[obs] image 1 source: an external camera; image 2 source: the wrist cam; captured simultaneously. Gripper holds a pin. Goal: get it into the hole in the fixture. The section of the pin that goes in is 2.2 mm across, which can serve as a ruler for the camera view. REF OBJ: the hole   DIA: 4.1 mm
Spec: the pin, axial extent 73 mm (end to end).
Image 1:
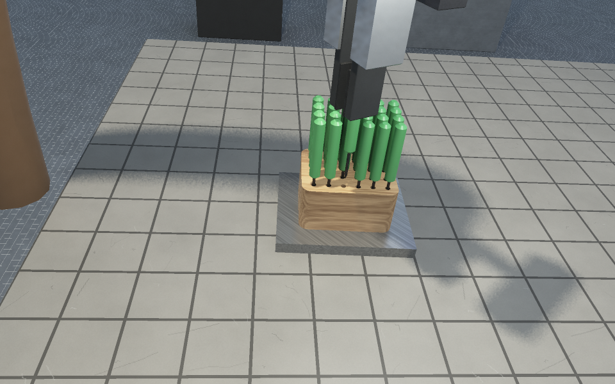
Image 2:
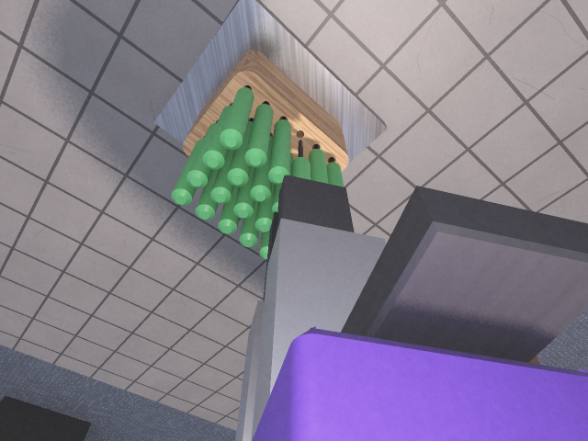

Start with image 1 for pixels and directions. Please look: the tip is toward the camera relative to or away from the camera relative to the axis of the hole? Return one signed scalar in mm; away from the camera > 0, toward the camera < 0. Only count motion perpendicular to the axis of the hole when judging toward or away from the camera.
-0.6
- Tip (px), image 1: (345, 178)
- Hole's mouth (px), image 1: (343, 186)
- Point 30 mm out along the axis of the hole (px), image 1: (348, 153)
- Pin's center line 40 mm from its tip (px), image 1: (352, 132)
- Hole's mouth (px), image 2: (300, 134)
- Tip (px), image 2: (300, 139)
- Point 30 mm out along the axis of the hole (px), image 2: (300, 162)
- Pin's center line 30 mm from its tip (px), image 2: (300, 170)
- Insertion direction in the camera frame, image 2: [0.01, -0.61, 0.79]
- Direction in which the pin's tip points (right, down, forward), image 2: [0.01, -0.61, 0.79]
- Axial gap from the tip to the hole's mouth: 7.8 mm
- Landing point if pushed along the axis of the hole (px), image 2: (300, 132)
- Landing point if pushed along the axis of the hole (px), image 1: (343, 186)
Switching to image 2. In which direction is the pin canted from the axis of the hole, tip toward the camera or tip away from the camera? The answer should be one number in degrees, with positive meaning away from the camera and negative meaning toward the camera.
0
